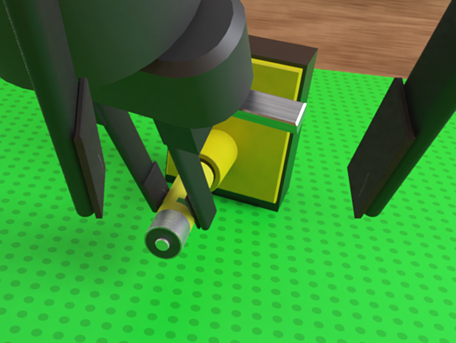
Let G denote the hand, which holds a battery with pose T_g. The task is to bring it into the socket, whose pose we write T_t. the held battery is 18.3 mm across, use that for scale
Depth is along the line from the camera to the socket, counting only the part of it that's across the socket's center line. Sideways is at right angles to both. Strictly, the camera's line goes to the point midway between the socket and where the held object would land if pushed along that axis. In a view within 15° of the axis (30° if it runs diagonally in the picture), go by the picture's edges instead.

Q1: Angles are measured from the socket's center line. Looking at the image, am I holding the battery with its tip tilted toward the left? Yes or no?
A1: Yes
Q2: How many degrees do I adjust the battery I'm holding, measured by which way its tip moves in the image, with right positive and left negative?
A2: 5.3°
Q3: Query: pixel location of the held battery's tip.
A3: (197, 175)
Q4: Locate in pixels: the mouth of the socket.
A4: (199, 173)
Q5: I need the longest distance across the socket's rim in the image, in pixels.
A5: 35
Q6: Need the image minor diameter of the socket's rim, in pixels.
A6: 29
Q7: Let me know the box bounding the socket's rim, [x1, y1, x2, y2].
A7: [182, 157, 215, 188]
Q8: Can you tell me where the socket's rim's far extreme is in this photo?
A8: (190, 184)
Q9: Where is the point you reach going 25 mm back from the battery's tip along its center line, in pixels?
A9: (185, 198)
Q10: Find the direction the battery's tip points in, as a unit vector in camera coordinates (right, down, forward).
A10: [0.27, -0.48, 0.83]
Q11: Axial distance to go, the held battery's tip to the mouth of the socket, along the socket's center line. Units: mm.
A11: 5 mm
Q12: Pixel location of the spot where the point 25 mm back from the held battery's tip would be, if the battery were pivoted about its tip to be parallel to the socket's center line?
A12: (180, 197)
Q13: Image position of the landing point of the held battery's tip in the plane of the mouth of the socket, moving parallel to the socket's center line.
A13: (199, 171)
